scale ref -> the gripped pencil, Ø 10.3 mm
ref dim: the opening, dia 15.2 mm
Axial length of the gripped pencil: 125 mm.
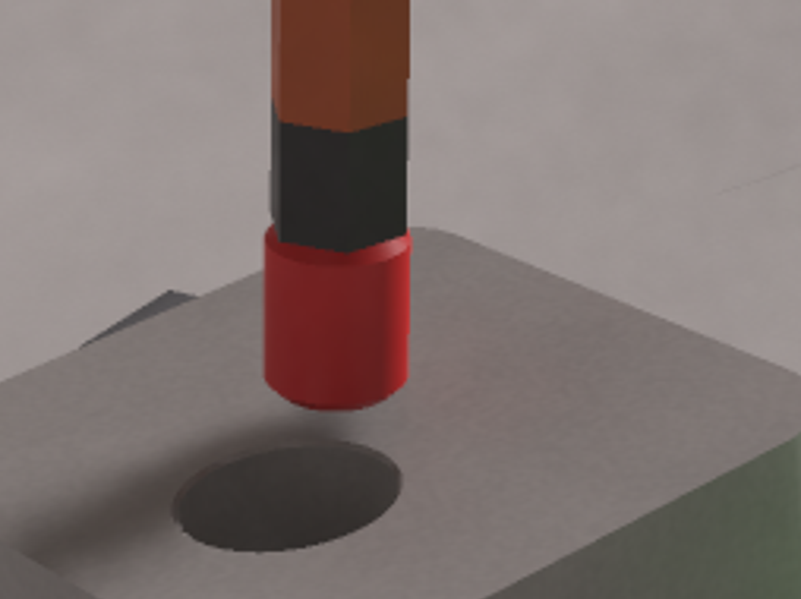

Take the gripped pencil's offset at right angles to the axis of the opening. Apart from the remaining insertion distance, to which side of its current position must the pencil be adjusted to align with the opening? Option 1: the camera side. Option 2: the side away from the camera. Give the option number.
1

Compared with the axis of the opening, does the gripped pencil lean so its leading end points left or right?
left

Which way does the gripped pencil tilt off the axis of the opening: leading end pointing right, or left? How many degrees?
7° left

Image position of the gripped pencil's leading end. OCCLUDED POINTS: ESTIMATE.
(335, 386)

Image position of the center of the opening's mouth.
(287, 494)

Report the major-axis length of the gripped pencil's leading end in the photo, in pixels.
116

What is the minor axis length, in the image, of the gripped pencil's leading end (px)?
51

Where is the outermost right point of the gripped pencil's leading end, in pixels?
(393, 384)

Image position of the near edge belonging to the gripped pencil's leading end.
(339, 412)

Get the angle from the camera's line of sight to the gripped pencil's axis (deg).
64

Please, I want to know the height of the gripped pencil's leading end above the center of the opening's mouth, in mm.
2.6

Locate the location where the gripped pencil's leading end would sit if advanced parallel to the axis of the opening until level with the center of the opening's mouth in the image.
(339, 418)
